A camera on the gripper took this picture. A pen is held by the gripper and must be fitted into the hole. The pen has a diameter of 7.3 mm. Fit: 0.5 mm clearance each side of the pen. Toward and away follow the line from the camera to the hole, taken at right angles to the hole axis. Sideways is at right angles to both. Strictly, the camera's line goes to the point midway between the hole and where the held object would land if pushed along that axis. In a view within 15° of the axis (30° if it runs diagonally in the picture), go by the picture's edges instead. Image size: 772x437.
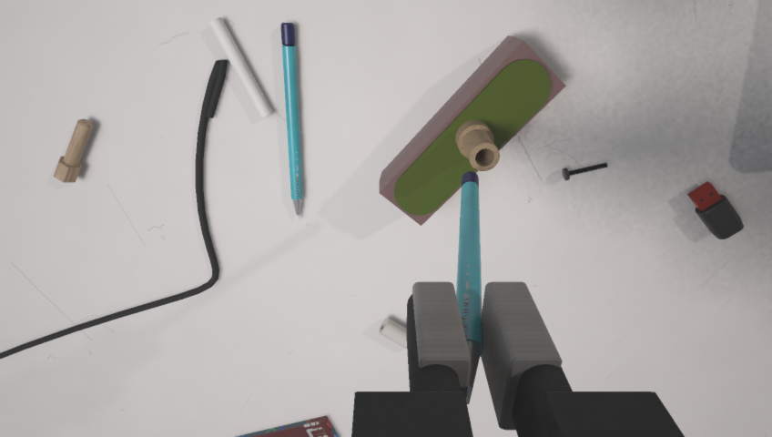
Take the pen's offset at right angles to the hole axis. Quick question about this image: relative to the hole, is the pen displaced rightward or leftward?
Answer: It's displaced leftward.

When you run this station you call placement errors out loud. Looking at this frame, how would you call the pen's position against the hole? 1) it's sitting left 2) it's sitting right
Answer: 1

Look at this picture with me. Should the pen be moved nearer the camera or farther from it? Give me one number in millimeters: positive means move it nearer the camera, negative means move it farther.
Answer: +4.5 mm

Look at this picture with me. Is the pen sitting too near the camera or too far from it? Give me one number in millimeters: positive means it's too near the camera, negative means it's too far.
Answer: -4.5 mm

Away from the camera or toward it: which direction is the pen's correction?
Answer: Toward the camera.

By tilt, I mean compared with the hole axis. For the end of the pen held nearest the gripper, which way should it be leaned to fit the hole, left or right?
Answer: right

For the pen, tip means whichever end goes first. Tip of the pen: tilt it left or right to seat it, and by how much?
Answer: Left by 9.9°

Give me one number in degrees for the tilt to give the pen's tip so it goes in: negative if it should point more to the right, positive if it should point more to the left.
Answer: +9.9°
